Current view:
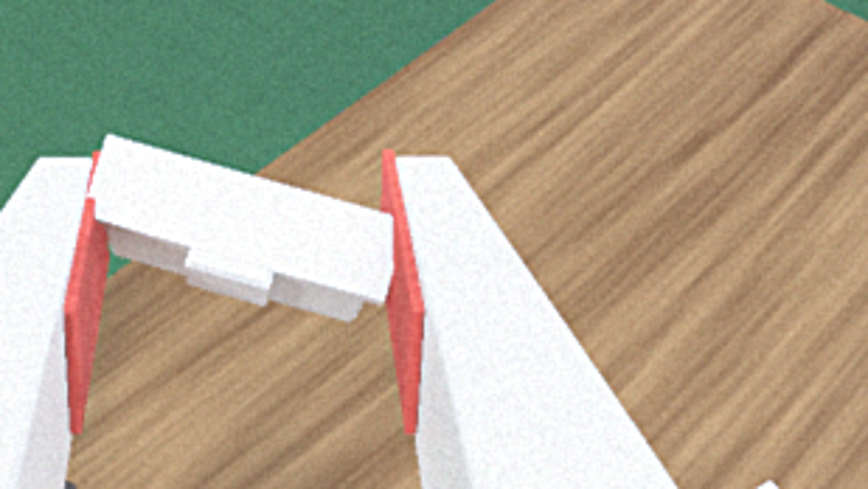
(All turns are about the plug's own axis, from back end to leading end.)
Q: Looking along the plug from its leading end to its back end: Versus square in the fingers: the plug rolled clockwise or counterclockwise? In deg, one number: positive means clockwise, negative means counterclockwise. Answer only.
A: -16

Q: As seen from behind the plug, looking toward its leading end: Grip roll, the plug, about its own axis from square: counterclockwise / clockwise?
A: Clockwise
